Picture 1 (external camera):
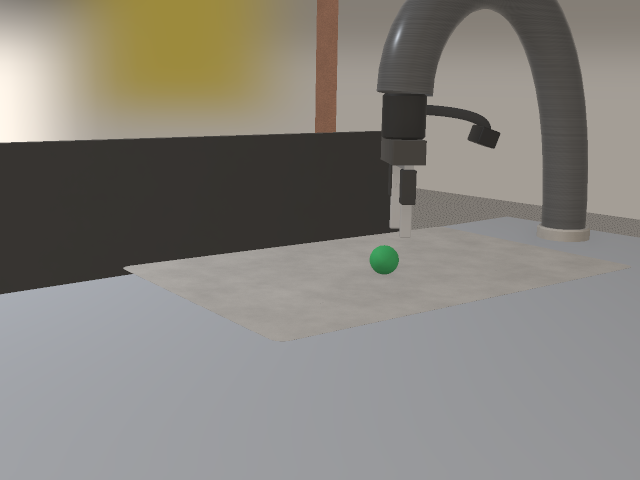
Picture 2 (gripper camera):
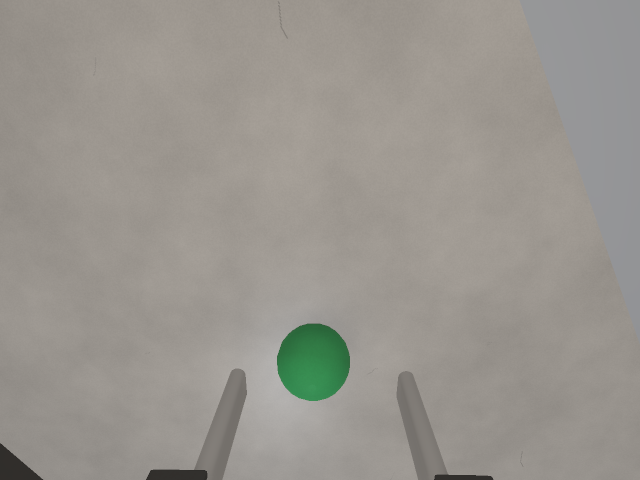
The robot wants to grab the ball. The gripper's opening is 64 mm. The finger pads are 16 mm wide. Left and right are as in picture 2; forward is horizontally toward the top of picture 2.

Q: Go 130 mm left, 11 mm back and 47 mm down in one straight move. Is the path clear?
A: Yes
